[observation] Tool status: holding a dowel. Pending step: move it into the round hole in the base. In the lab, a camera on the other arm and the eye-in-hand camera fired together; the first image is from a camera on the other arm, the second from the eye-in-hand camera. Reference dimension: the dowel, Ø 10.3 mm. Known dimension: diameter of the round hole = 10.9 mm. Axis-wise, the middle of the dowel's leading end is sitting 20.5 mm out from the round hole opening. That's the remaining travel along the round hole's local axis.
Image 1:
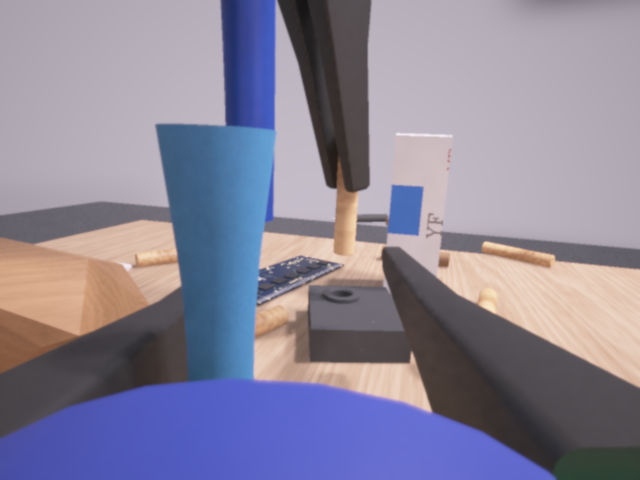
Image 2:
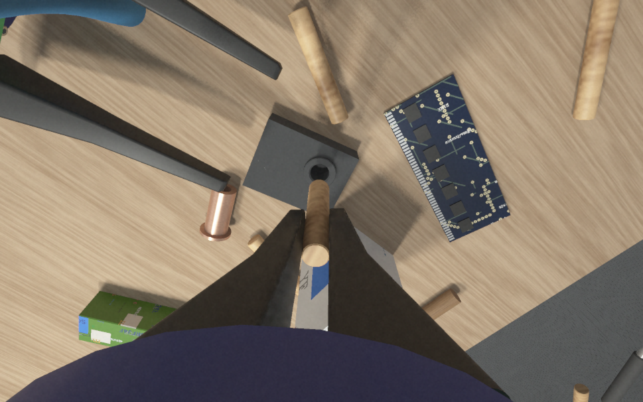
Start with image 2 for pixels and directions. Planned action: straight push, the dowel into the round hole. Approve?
Yes. It's lined up and straight, so guide it straight in.
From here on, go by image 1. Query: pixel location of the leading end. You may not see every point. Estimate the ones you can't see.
[343, 253]
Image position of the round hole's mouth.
[341, 292]
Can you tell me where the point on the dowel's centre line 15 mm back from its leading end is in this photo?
[345, 223]
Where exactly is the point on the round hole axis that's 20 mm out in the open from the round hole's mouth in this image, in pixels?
[343, 254]
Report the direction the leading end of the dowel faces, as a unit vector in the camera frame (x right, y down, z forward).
[-0.05, 0.97, 0.22]
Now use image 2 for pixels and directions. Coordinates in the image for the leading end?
[319, 188]
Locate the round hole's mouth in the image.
[319, 173]
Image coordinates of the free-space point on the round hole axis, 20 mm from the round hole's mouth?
[318, 188]
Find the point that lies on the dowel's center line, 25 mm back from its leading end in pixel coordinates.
[317, 211]
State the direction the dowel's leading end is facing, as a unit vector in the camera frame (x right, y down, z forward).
[0.02, -0.45, 0.89]
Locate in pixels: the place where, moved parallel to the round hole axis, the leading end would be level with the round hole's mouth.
[319, 173]
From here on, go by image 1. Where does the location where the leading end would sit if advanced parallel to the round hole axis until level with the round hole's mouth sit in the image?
[341, 292]
